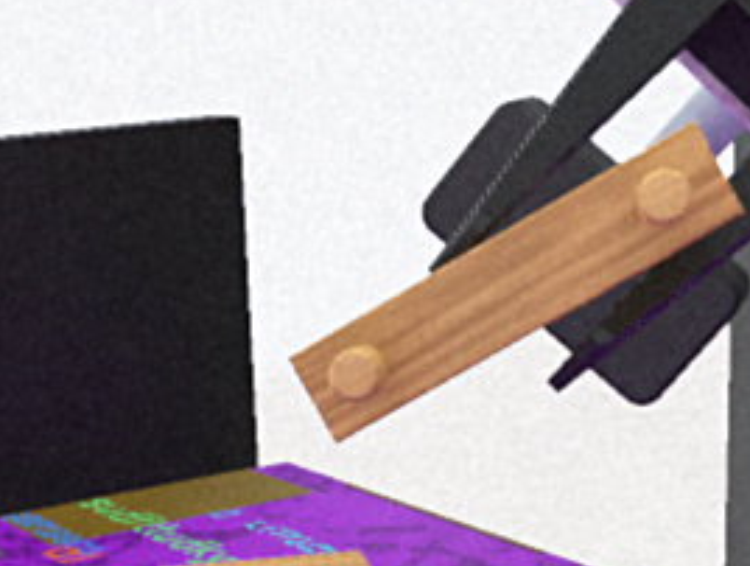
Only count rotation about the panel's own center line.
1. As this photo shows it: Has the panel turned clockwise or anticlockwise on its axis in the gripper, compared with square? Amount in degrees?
clockwise, 17°
